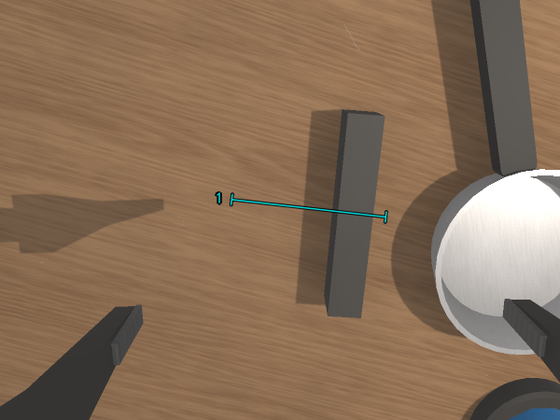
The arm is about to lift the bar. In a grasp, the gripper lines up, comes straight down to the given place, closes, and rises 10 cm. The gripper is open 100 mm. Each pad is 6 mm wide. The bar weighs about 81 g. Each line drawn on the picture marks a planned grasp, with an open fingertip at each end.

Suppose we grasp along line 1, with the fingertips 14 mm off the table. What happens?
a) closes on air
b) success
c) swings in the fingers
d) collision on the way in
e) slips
b
